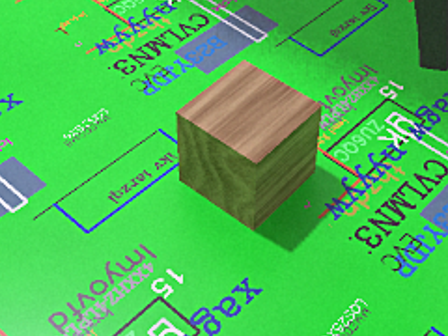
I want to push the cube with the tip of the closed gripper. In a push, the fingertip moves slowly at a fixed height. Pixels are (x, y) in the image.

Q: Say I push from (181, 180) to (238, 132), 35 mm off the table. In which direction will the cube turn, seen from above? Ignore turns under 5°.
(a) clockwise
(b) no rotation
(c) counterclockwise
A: b
